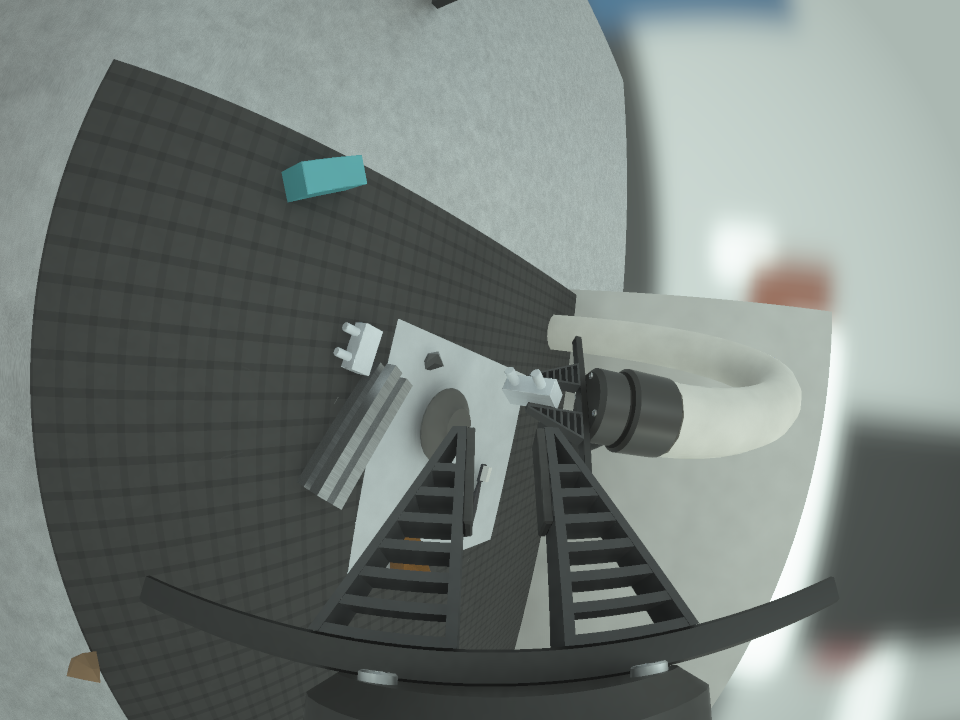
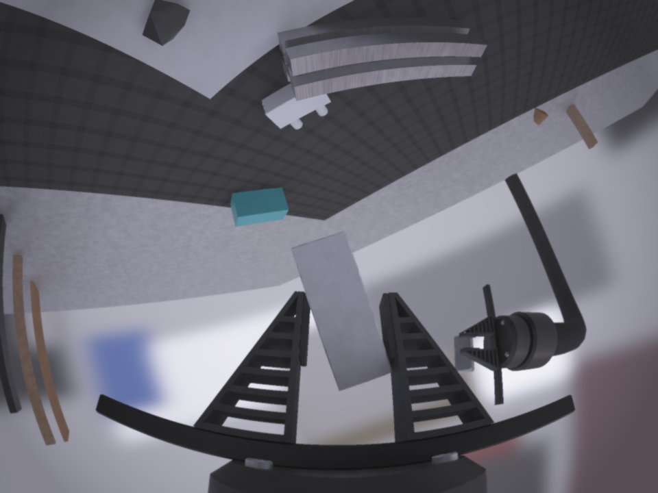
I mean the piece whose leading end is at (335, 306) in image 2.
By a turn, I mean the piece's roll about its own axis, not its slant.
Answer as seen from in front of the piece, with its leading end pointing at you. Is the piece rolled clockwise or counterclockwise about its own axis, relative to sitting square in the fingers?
Clockwise
